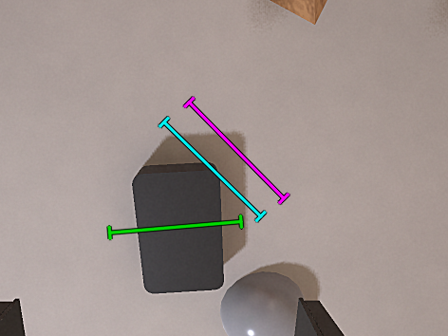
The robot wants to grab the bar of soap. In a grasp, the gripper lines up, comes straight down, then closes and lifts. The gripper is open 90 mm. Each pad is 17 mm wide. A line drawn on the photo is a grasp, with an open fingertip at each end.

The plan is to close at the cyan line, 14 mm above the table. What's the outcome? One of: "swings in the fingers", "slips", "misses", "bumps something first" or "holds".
slips
